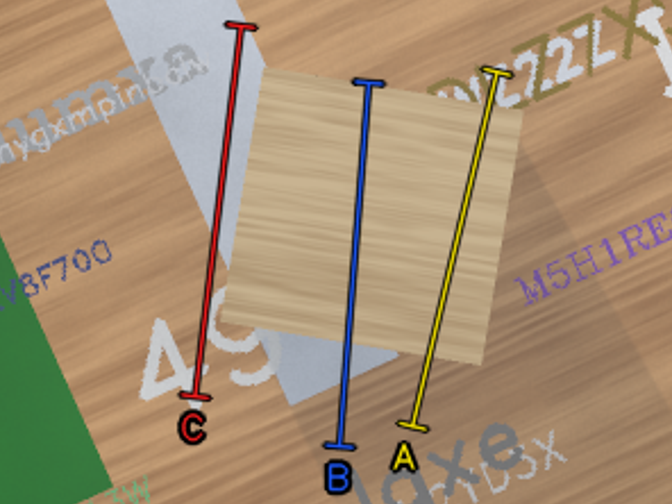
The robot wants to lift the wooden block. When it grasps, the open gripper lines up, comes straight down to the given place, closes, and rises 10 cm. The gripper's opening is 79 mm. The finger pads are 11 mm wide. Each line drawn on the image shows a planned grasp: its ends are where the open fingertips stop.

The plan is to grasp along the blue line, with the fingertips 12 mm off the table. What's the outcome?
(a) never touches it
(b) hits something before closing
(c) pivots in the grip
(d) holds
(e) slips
d
